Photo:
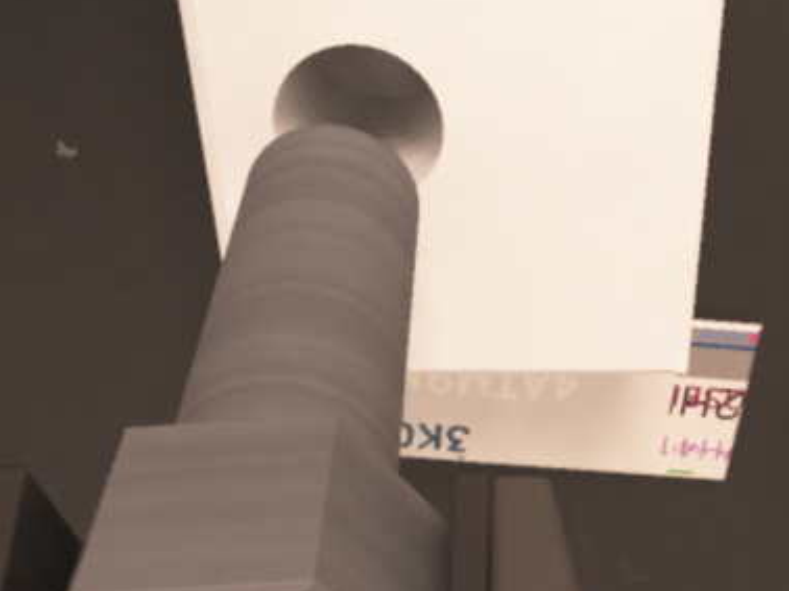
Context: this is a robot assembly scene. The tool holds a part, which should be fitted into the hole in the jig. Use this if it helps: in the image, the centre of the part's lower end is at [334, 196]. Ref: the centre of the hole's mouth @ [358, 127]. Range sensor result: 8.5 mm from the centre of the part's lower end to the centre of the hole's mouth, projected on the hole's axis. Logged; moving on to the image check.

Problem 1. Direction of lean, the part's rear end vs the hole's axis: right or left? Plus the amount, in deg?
Right, 2 degrees

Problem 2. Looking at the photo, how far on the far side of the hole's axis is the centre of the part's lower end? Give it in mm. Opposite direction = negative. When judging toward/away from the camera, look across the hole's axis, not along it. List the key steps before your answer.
Tip at [334, 196], hole at [358, 127]
Gap along the axis ≈ 8.5 mm
Pushed straight in, it lands at [344, 156]
Its miss has a component of 32.1 px to the far side
Scale that way ≈ 9.19 px/mm
Offset = 32.1 / 9.19 = 3.5 mm
Answer: 3.5

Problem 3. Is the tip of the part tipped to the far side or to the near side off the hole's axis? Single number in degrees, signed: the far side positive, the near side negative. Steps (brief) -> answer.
If it were straight, the part would be seen about 28° from end-on
It's seen about 31° from end-on
Its rear end leans 31 - 28 = 3° to the far side, so its tip points to the near side
Answer: -3

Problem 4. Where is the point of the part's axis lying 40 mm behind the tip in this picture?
[281, 480]

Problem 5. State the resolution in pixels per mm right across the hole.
10.3

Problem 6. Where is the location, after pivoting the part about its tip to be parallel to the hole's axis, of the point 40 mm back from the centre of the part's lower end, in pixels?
[269, 459]
